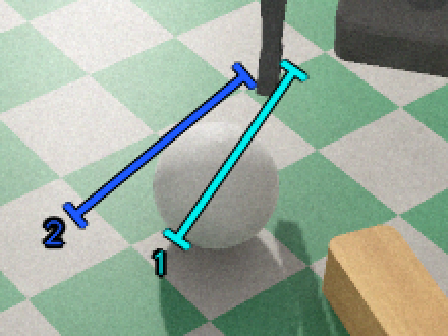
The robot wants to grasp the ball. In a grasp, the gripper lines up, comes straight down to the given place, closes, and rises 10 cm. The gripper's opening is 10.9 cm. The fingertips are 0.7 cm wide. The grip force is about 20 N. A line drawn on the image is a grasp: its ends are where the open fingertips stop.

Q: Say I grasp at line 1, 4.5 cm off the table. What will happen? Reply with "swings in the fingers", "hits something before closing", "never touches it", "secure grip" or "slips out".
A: slips out
